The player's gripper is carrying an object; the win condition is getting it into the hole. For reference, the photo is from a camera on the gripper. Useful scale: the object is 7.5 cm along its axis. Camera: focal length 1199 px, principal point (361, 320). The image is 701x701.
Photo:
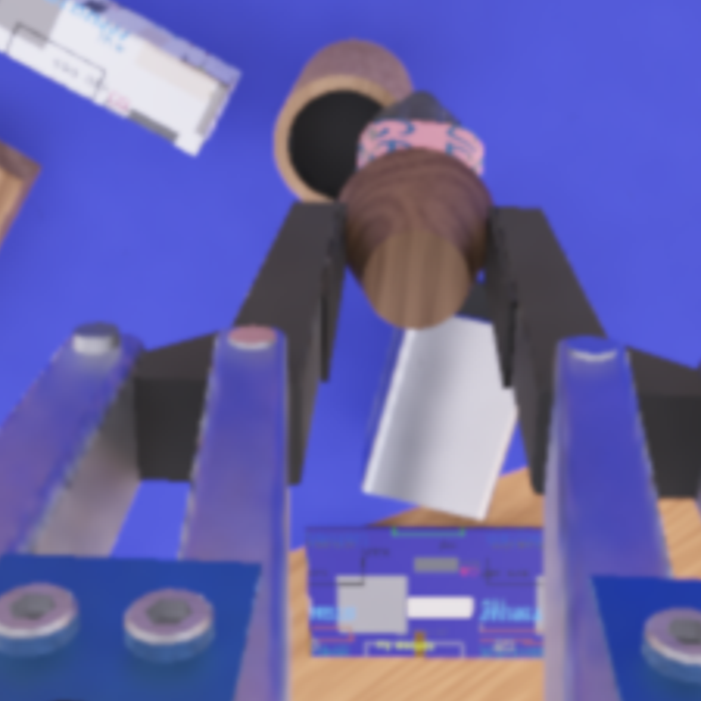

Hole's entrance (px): (343, 146)
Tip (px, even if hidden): (414, 151)
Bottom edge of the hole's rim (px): (343, 201)
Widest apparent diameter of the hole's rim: 114 px
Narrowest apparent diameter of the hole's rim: 111 px
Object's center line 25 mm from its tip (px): (415, 184)
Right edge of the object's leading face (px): (466, 151)
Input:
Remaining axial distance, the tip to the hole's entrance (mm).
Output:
Unclear when looking along the axis: probably 0 to 10 mm. A side view would settle it.
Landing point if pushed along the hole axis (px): (414, 151)
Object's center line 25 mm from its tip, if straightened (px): (415, 184)
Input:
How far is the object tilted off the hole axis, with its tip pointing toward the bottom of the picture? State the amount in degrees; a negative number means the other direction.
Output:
0.0
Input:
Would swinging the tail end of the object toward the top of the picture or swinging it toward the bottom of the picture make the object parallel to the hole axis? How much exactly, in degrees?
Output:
0.0°
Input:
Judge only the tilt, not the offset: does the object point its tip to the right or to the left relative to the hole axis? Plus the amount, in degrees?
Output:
0.0°
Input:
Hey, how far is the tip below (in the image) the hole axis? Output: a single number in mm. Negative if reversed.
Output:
0.9
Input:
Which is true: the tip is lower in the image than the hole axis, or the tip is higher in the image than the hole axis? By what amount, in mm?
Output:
Lower, 0.9 mm
